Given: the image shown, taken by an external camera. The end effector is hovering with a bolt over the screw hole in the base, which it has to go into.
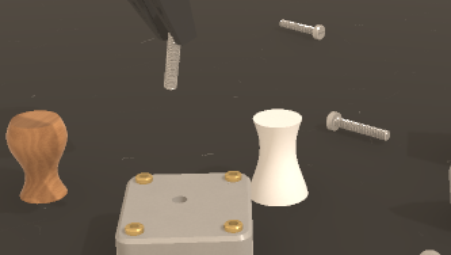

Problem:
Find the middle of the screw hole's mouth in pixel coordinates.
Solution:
[179, 199]

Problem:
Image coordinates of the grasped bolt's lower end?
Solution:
[170, 86]

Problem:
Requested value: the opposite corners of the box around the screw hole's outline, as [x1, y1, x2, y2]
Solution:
[171, 196, 187, 203]

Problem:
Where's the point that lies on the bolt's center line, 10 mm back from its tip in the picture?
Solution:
[172, 58]

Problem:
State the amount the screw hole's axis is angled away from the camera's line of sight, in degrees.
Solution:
63 degrees

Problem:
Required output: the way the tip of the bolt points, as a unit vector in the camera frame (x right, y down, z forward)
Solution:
[-0.16, 0.79, 0.60]

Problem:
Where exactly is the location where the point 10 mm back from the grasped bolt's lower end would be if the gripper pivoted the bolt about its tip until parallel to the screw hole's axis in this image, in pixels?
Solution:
[168, 54]

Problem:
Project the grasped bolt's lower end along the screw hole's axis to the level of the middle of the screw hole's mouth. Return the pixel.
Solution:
[175, 184]

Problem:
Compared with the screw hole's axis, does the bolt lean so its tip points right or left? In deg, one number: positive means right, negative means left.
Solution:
-7

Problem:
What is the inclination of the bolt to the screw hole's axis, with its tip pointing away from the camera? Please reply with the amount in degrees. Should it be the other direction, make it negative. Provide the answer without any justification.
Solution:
14

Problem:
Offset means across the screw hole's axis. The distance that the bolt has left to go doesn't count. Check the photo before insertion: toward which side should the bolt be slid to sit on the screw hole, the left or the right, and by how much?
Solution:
The right, 1.0 mm

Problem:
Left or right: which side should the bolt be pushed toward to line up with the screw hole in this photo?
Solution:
right

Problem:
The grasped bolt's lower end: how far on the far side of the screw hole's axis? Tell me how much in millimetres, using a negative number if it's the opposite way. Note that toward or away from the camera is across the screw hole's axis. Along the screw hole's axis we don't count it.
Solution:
10.4

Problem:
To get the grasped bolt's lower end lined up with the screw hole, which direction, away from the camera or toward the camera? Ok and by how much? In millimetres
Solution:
Toward, 10.4 mm

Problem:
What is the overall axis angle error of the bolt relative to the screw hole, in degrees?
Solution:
16 degrees
